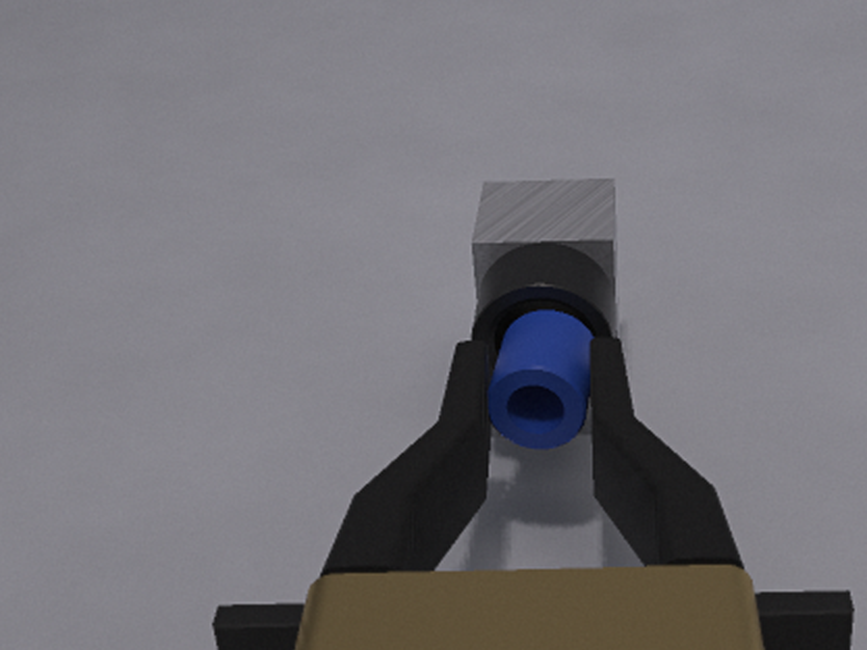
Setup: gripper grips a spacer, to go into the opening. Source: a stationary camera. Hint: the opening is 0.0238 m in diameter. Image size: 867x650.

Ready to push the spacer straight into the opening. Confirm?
Not yet. Swing the spacer's rear end 5 deg to the right, pivoting on its leading end. Shift the spacer 2.0 mm to the left and 1.1 mm further from the camera. Then slide it straight in.
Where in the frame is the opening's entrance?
(542, 346)
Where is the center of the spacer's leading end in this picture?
(549, 351)
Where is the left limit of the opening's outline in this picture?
(493, 342)
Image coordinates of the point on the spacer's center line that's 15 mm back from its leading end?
(541, 385)
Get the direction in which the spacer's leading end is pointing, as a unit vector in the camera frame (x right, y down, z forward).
[0.13, -0.49, 0.86]
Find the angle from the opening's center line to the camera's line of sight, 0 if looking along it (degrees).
33
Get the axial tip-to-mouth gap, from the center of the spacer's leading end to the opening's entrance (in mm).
3.6
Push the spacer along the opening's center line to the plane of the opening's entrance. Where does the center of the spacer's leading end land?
(550, 343)
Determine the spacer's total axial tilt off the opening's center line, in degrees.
5
